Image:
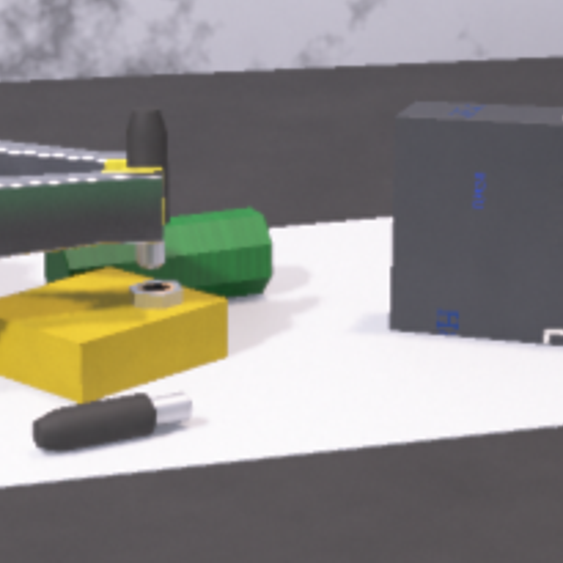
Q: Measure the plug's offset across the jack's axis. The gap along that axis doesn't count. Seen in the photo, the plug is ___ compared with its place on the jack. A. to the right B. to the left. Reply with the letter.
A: B
